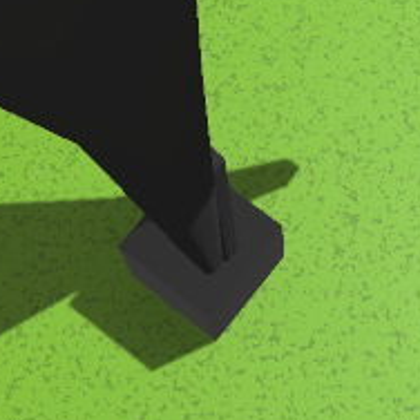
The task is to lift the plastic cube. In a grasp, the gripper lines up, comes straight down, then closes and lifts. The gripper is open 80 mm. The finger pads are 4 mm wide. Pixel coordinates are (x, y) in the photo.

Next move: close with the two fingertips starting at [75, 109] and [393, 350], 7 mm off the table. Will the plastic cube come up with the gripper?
Yes
